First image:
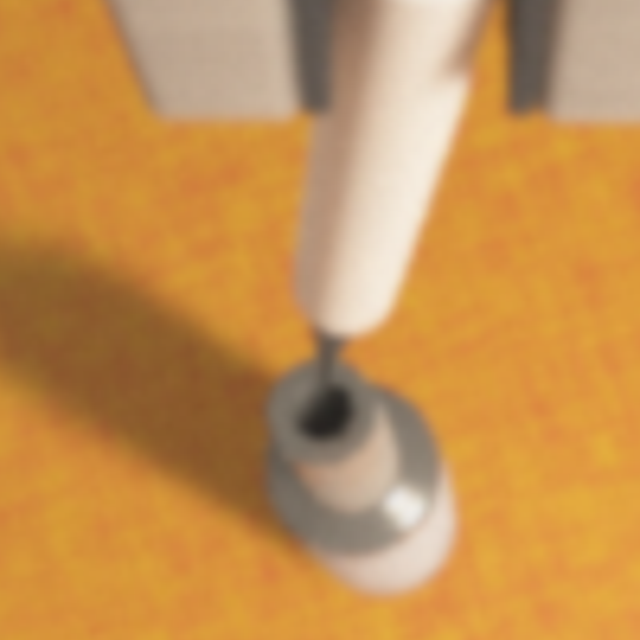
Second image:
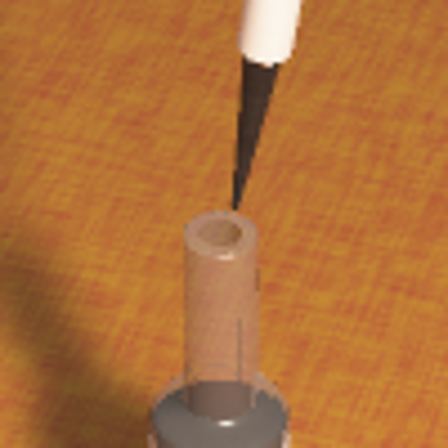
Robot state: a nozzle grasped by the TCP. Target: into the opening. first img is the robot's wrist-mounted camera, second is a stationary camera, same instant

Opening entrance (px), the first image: (322, 411)
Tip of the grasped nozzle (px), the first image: (322, 372)
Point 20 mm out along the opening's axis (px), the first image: (301, 371)
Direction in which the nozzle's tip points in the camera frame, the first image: [-0.11, 0.07, 0.99]
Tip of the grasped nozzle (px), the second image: (235, 207)
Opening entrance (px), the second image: (220, 232)
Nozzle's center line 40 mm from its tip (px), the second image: (268, 23)
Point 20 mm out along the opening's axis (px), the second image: (220, 135)
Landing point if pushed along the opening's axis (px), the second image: (234, 222)
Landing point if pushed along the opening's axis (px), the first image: (325, 379)

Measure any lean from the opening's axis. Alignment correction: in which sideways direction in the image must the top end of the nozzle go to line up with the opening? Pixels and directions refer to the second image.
Left

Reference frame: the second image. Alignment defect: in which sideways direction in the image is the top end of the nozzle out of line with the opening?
Right

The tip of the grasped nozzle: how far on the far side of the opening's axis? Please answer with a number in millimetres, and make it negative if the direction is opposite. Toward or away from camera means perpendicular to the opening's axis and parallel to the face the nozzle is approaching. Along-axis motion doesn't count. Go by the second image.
3

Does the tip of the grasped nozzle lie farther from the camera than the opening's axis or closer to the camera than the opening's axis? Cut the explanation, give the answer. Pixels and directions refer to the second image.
Farther

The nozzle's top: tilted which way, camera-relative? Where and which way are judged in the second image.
Toward the camera.

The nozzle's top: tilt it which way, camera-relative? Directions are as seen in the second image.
Away from the camera.

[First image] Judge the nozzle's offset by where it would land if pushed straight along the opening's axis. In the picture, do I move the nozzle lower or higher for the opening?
Move it lower in the picture.

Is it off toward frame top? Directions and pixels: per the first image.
Yes
